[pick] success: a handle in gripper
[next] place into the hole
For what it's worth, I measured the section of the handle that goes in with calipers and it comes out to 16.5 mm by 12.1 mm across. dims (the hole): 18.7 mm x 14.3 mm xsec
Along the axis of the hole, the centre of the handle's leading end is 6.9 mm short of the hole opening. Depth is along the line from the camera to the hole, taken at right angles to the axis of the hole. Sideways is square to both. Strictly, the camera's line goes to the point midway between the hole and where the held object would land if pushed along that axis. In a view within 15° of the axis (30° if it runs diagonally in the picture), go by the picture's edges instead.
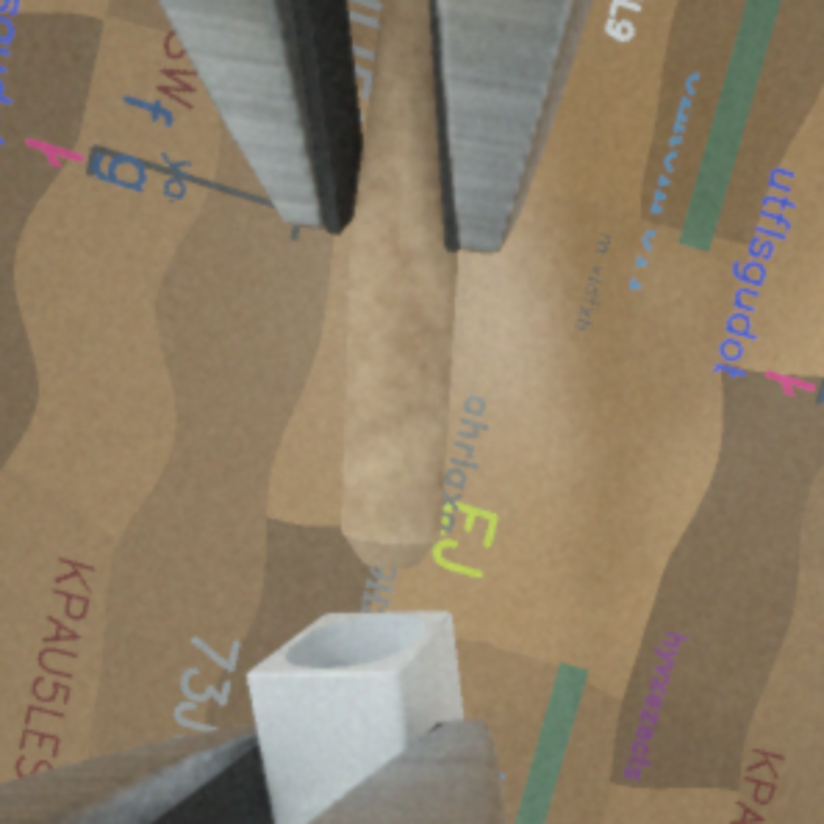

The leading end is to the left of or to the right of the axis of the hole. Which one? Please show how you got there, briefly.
Leading end at (391, 557), hole at (357, 639)
Gap along the axis ≈ 6.9 mm
Pushed straight in, it lands at (398, 607)
Its miss has a component of 44.9 px to the right
Scale that way ≈ 8.34 px/mm
Offset = 44.9 / 8.34 = 5.4 mm
So: right

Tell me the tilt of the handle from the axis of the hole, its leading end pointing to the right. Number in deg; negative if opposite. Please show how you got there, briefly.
Leading end at (391, 557)
50 mm back along its center line: (410, 148)
If it were straight, that would be at (336, 141)
The difference has a component of 73.1 px to the right
At about 9.04 px/mm, that's 73.1 / 9.04 = 8.1 mm
Its rear end leans asin(8.1 / 50) = 9° that way, so its leading end points to the left
So: -9

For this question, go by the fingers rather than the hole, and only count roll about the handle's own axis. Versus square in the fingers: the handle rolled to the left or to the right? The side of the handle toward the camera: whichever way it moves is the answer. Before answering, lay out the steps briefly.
Across its leading end, its midline runs from (362, 556) to (420, 559)
Square in the fingers, that would run from (363, 554) to (419, 561)
So it's rolled about 14° to the right
So: right

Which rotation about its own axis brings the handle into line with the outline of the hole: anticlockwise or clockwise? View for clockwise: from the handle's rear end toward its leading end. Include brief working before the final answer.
Across its leading end, its midline runs from (362, 556) to (420, 559)
Matched to the hole, that would run from (364, 554) to (419, 561)
So it's rolled about 17° anticlockwise
So: clockwise

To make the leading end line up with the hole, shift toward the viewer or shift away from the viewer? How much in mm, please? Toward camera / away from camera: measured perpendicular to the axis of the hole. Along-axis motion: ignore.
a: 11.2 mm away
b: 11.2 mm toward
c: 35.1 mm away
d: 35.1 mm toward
b
